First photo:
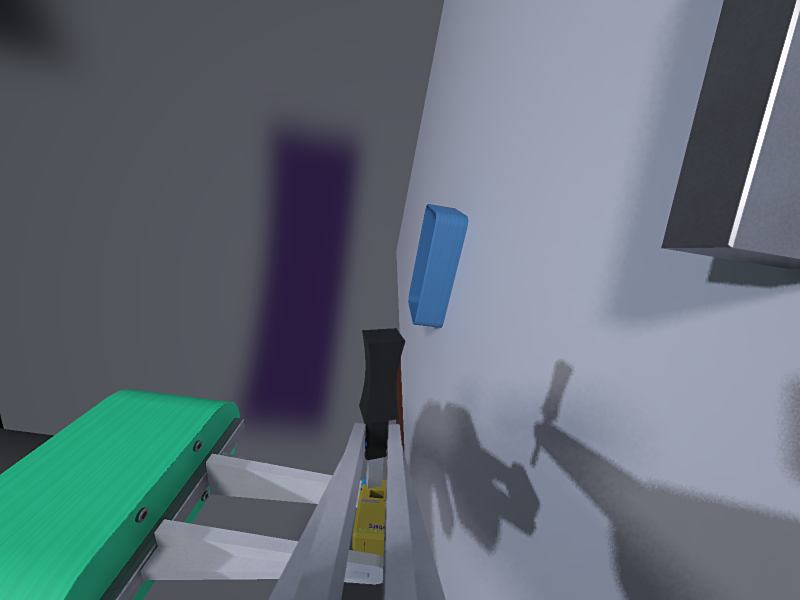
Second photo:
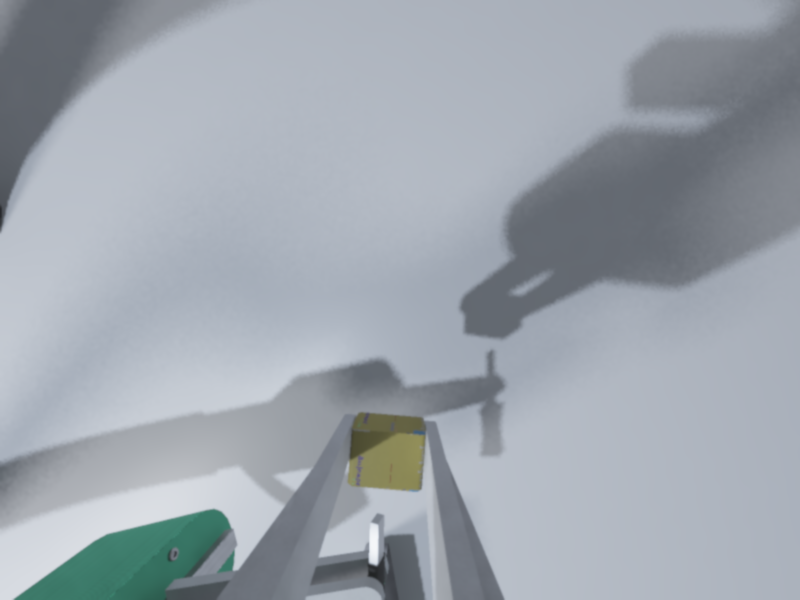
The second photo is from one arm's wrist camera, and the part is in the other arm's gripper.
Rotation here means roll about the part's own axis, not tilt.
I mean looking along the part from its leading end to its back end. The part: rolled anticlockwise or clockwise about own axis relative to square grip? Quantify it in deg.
17° clockwise
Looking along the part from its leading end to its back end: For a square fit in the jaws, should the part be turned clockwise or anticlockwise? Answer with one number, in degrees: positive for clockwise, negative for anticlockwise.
-17
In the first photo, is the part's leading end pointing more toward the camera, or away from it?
away
